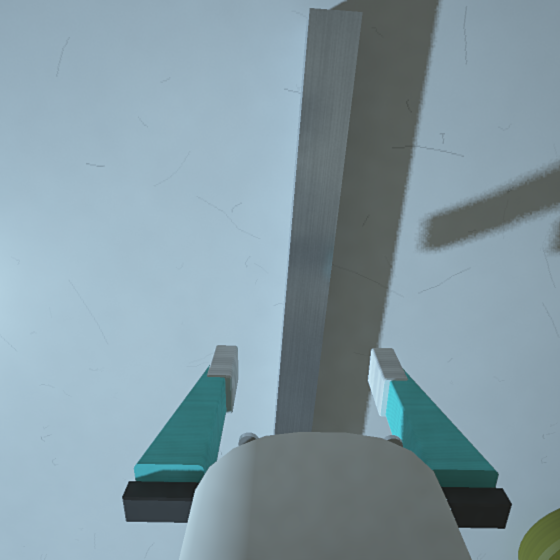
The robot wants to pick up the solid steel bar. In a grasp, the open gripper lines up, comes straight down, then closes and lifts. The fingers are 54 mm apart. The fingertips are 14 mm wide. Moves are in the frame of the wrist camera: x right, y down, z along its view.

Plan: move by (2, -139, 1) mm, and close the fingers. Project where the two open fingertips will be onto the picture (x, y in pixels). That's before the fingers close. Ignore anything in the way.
(243, 26) and (374, 28)

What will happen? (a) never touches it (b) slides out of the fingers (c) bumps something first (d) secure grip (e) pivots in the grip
e

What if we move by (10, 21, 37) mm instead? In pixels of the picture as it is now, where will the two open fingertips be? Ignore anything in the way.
(265, 391) and (373, 393)

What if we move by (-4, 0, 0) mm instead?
(229, 362) and (360, 365)

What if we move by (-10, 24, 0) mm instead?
(214, 419) and (345, 422)

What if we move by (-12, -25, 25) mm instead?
(217, 298) and (332, 300)
